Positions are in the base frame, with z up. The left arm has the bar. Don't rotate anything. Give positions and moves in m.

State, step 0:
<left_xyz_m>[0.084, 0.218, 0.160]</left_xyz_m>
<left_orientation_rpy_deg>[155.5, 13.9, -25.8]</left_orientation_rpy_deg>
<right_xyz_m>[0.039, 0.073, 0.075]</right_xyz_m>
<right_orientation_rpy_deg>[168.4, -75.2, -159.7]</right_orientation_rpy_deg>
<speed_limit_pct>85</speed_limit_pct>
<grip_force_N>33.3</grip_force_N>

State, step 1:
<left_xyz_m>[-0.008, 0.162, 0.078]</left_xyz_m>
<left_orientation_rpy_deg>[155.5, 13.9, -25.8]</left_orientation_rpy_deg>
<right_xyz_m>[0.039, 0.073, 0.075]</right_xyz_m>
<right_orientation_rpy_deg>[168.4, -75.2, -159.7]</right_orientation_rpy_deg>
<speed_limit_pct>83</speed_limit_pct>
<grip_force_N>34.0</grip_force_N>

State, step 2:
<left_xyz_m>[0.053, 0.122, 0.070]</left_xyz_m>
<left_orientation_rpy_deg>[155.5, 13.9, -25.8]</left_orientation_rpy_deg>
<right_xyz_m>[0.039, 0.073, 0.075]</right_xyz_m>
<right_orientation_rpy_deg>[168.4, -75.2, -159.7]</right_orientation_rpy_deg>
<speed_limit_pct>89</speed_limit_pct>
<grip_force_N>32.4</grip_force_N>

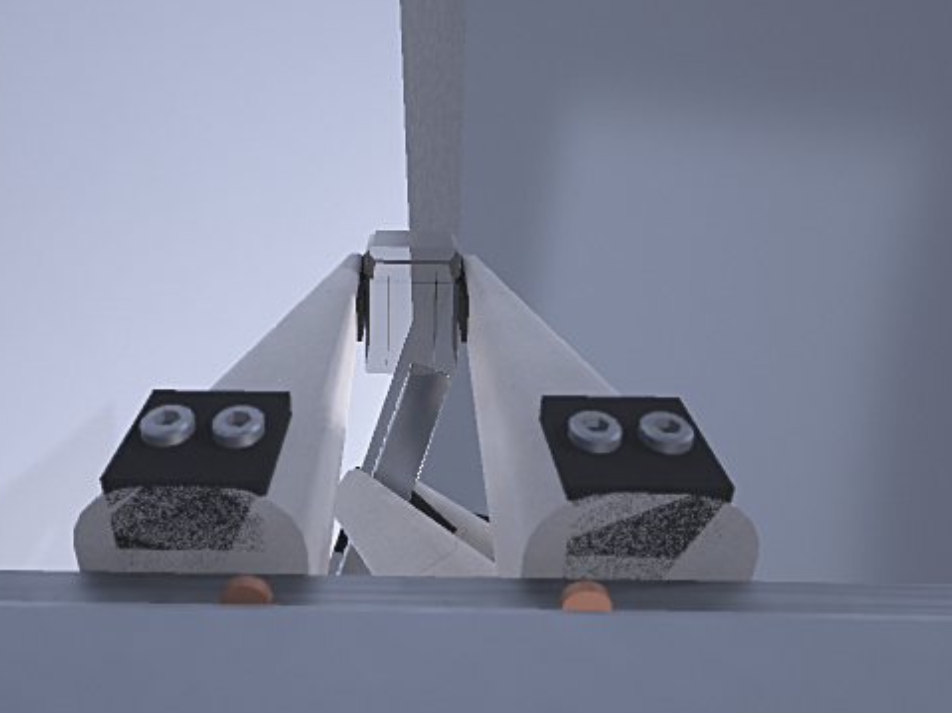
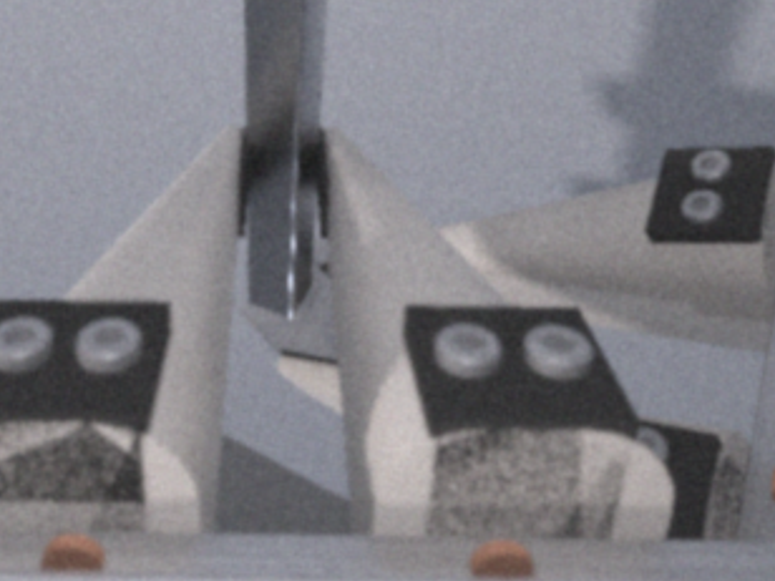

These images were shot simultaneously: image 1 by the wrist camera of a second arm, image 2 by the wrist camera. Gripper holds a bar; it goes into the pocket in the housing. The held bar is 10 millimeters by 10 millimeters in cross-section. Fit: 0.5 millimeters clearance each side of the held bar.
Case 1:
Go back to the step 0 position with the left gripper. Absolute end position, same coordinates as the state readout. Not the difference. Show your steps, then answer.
Now at [0.053, 0.122, 0.070]
Move by [0.031, 0.096, 0.090]
x: 0.053 + 0.031 = 0.084
y: 0.122 + 0.096 = 0.218
z: 0.070 + 0.090 = 0.160
Final answer: [0.084, 0.218, 0.160]
